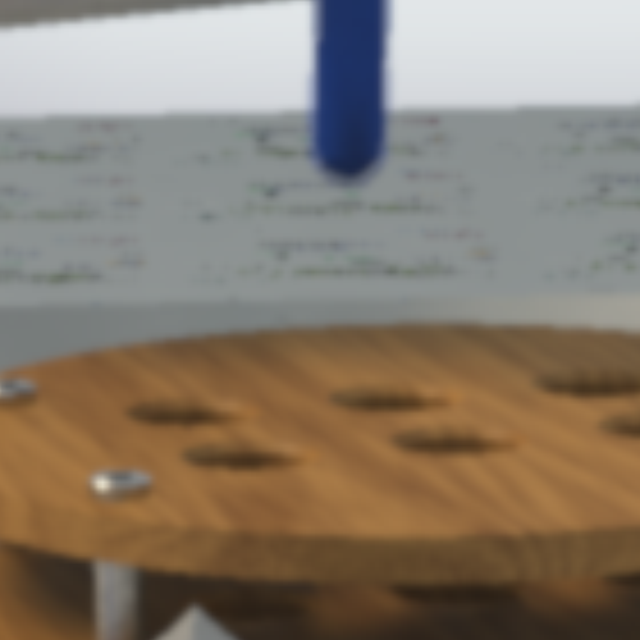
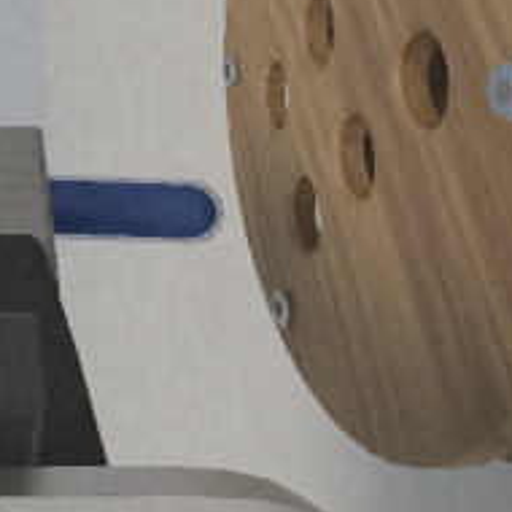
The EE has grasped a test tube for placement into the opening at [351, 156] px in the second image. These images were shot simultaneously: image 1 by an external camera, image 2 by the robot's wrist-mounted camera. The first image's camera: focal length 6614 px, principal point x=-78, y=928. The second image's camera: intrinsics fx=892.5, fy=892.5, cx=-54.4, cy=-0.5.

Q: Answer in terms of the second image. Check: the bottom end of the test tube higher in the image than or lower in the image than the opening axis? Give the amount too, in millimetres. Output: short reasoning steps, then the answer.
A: Tip at x=221, y=212, opening at x=351, y=156
Gap along the axis ≈ 20.6 mm
Pushed straight in, it lands at x=376, y=211
Its miss has a component of 55.5 px down in the image
Scale that way ≈ 7.48 px/mm
Offset = 55.5 / 7.48 = 7.4 mm
Answer: 7.4 mm lower

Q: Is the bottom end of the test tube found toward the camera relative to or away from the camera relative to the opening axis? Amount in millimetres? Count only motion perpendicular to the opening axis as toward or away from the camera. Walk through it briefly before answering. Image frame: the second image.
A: The second image: tip at x=221, y=212, opening at x=351, y=156
The first image: tip at x=347, y=184, opening at x=396, y=397
Let g be the gap along the axis, d the offset away from the second image's camera, and s the offset downward in the second image
s ≈ 7.4 mm
In the second image it looks 16.4 mm out along the axis: 0.91 g + 0.41 d - 0.01 s = 16.4
In the first image it looks -5.0 mm across the axis (right is positive): 0.99 d + 0.11 s = -5.0
Solving: g = 20.7 mm, d = -5.9 mm
Answer: 5.9 mm toward
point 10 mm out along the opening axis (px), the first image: x=396, y=301
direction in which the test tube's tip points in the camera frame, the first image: [-0.01, 0.94, 0.33]
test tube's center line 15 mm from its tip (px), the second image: x=108, y=208
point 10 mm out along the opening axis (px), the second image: x=280, y=156
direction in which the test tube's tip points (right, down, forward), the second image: [1.00, 0.03, -0.04]
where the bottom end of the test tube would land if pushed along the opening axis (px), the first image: x=348, y=382

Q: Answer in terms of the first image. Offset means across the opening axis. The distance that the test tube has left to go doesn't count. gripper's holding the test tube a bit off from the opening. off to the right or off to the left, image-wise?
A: to the left
